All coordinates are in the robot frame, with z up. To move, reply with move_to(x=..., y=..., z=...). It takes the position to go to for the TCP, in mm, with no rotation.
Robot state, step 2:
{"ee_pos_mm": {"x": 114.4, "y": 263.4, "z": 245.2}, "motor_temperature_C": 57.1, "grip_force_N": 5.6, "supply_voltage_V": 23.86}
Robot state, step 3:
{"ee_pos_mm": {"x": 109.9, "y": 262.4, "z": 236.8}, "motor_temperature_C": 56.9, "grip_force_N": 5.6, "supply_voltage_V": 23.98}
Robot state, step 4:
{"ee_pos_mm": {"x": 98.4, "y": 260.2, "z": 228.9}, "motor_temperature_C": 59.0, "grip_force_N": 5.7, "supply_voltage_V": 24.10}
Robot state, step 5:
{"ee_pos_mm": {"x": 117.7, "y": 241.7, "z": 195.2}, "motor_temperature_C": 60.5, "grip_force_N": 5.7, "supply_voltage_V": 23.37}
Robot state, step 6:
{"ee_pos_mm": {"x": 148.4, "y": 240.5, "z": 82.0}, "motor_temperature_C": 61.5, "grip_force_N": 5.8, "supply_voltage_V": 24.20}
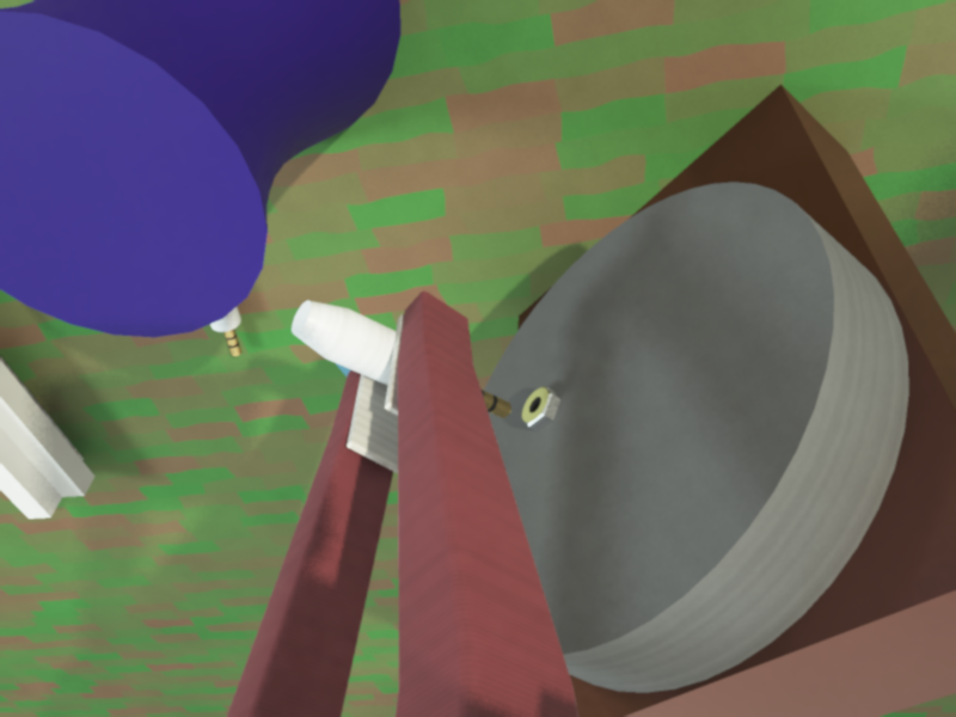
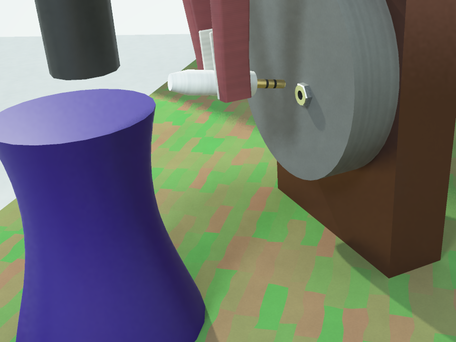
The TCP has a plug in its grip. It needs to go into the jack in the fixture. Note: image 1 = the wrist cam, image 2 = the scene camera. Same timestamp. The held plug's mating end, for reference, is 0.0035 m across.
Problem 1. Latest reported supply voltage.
24.20 V

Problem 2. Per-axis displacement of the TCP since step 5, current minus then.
{"x": 30.7, "y": -1.2, "z": -113.2}

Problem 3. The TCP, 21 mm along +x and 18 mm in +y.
move_to(x=169.4, y=258.5, z=82.0)
